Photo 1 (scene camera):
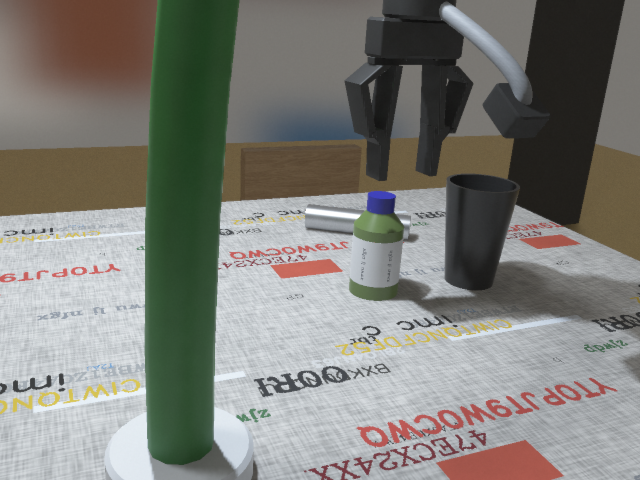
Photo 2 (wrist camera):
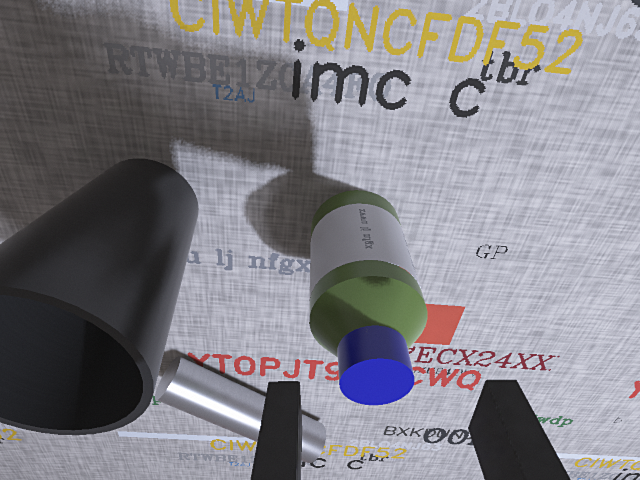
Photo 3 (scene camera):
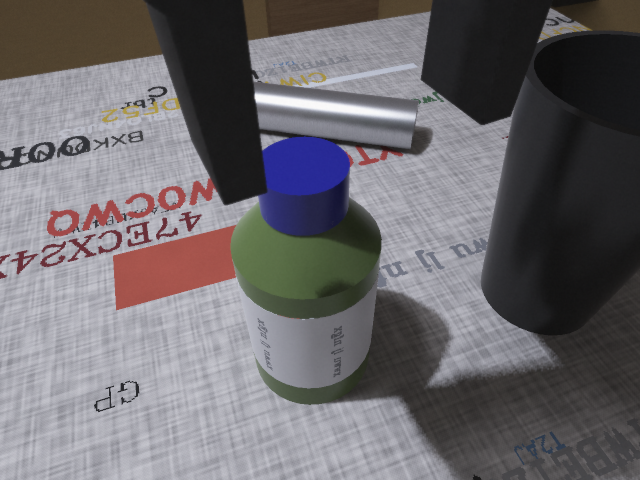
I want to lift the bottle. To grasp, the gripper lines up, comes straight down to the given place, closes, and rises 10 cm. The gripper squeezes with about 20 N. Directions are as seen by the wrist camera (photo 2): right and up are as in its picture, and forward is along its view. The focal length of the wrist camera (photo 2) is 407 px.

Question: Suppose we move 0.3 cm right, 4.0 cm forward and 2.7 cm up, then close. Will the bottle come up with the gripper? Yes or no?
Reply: No

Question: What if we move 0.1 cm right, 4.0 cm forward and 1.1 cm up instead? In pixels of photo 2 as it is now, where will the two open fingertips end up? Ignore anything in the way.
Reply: [308, 335] and [437, 334]

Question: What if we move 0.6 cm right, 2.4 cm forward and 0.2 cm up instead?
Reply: [322, 372] and [466, 371]

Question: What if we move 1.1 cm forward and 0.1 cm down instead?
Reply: [303, 394] and [462, 393]
